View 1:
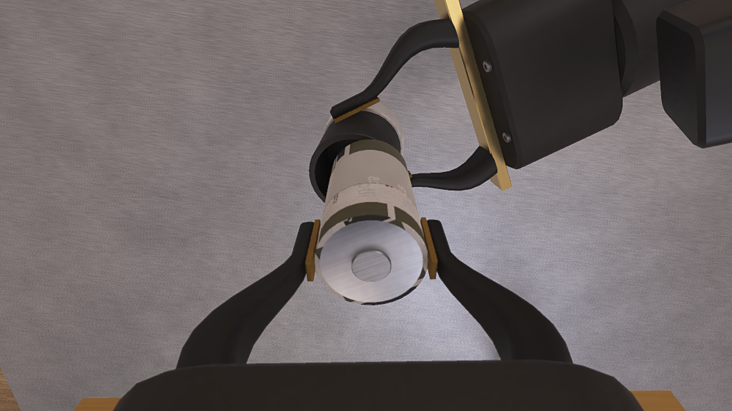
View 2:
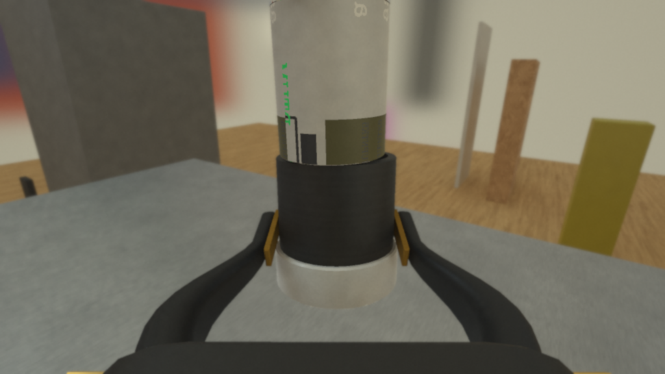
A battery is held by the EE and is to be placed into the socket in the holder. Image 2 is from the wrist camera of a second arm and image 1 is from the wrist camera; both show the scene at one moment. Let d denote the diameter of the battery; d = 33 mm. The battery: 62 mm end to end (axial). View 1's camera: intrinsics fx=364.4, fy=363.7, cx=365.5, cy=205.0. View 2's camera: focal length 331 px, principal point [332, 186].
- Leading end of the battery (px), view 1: [369, 175]
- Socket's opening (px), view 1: [353, 176]
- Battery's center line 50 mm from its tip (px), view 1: [370, 242]
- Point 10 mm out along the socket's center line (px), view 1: [350, 187]
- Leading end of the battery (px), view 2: [332, 152]
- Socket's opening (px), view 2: [336, 155]
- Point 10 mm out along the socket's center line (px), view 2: [335, 125]
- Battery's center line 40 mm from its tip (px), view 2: [329, 11]
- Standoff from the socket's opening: 2 mm
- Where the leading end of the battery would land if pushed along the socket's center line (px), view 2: [332, 158]
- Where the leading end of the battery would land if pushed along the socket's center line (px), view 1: [369, 173]
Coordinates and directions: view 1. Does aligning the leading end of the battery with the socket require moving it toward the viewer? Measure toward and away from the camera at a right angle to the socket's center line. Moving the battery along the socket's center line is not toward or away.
No
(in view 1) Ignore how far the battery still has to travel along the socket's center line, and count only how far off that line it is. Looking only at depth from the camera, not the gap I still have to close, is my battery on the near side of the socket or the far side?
It's on the near side.
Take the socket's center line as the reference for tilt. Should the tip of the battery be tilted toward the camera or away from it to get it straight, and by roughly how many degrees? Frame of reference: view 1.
Toward the camera, 3°
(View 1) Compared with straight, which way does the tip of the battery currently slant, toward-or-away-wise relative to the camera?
Away from the camera
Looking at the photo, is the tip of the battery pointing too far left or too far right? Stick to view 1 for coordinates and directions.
It's pointing too far left.
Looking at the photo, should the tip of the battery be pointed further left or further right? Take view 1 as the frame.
It should be pointed further right.
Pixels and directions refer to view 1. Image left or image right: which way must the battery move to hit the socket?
Image left
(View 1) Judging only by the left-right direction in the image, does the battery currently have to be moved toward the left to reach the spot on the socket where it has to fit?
Yes
